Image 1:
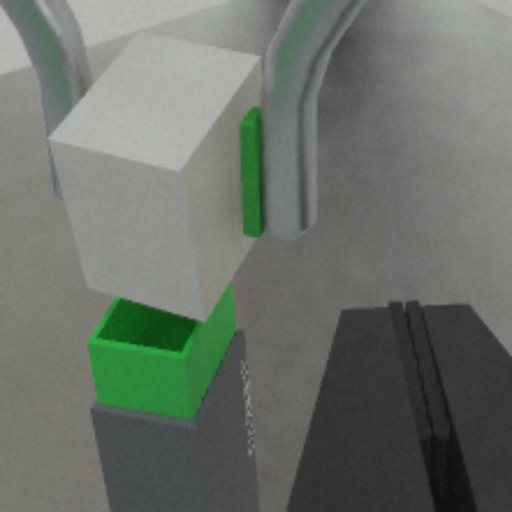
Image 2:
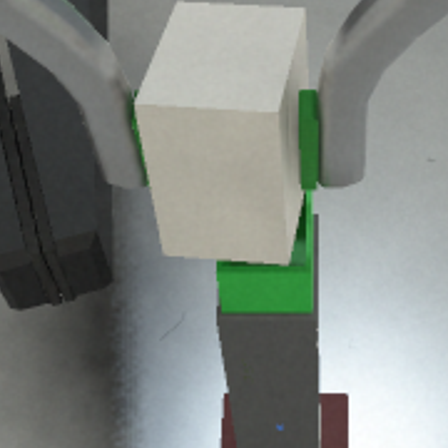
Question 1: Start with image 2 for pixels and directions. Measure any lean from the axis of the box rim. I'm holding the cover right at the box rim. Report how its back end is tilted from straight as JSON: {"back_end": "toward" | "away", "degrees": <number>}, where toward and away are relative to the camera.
{"back_end": "away", "degrees": 9}
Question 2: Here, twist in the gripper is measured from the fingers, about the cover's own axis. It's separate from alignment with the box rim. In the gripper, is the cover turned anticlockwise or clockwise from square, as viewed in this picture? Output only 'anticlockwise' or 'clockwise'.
clockwise
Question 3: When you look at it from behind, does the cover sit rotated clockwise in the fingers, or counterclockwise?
clockwise
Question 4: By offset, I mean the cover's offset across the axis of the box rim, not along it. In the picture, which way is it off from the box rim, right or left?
left
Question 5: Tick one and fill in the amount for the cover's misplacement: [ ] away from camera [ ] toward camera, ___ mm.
Toward camera, 3 mm
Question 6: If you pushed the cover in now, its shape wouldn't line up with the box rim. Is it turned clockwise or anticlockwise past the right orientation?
It's turned clockwise past it.
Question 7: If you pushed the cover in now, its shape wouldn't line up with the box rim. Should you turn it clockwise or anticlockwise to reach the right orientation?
Turn it anticlockwise.
